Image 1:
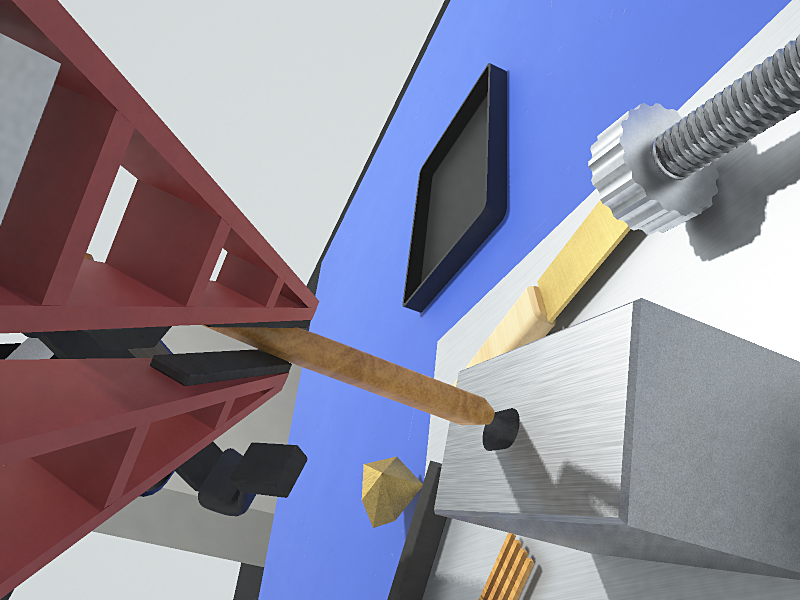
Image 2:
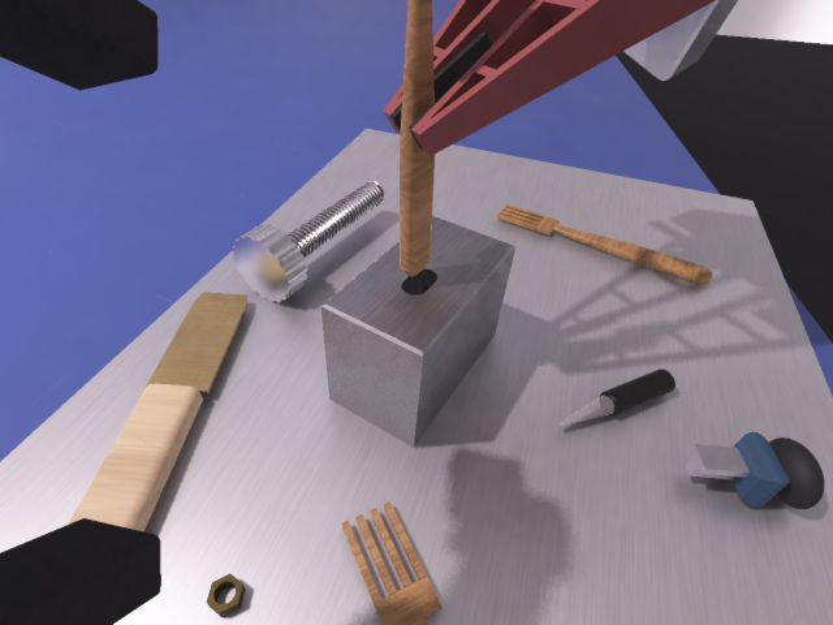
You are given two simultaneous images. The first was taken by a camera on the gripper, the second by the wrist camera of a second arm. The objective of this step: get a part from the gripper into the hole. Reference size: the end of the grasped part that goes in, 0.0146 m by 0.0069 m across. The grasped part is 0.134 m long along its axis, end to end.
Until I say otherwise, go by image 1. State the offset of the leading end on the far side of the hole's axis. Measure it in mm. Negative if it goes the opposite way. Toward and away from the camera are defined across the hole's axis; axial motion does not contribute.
0.8
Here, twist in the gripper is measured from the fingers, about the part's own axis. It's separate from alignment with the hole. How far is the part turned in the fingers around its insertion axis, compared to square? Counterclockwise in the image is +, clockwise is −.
23.3°
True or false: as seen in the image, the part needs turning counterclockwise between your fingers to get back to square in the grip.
False
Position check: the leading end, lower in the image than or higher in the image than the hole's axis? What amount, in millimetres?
higher, 2.1 mm
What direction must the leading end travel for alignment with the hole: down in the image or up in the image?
down
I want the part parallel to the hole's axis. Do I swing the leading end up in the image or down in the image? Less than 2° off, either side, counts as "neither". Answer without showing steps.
up
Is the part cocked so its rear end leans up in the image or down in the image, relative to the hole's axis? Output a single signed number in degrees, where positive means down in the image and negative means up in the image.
-3.0
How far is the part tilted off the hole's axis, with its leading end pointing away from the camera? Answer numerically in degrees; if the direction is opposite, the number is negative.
-0.7
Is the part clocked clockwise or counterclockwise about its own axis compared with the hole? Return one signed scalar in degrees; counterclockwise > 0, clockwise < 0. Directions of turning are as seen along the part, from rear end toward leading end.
-5.3
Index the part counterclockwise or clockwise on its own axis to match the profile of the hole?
counterclockwise
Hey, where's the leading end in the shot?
(485, 416)
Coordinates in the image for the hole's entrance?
(500, 429)
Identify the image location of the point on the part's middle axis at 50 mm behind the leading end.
(299, 347)
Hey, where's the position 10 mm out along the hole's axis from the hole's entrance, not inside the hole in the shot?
(465, 419)
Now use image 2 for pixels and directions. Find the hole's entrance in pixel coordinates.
(419, 281)
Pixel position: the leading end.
(415, 270)
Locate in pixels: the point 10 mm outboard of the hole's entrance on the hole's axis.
(421, 260)
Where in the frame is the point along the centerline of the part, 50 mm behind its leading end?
(417, 140)
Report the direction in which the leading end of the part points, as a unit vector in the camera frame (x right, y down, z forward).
[-0.01, 0.76, 0.65]
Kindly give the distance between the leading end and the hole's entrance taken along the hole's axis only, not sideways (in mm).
4.5 mm
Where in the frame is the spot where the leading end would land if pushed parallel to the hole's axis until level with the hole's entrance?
(414, 279)
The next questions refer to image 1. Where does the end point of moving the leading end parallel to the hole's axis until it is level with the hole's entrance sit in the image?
(501, 421)
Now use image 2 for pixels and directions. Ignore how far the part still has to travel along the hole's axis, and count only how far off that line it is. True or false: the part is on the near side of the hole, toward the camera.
False
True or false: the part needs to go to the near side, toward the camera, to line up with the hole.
True
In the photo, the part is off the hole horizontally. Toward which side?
The left side
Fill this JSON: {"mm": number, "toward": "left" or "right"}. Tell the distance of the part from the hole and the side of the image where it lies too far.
{"mm": 2.0, "toward": "left"}
